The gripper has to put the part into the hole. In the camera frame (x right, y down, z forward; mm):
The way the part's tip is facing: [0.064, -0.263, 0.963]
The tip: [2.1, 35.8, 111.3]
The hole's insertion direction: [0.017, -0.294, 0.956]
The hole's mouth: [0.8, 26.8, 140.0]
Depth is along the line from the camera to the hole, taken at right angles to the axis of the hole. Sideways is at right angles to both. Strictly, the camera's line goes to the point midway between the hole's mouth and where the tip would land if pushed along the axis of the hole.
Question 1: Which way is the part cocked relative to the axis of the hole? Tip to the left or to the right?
right
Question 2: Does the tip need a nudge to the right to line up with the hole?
no
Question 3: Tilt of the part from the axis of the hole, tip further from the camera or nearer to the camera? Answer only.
further
